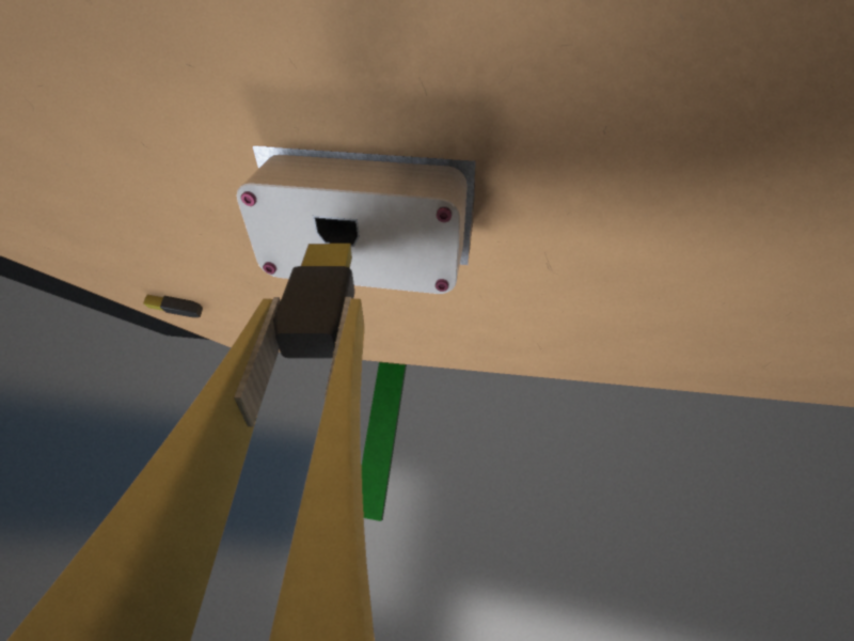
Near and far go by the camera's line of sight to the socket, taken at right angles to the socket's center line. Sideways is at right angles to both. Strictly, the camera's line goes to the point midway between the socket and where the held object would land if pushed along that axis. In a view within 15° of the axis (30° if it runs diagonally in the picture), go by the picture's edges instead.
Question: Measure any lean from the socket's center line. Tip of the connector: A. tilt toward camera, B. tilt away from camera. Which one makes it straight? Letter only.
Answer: A
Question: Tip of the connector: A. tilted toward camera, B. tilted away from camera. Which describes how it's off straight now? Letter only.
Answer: B
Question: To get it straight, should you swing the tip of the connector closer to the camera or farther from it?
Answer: closer
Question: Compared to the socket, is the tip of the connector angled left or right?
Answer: Left.
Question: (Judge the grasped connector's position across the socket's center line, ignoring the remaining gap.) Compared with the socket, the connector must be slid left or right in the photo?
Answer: Left
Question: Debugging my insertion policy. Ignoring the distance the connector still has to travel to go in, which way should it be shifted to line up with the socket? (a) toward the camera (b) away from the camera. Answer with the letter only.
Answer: a
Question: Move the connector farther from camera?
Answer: No
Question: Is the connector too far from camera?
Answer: Yes
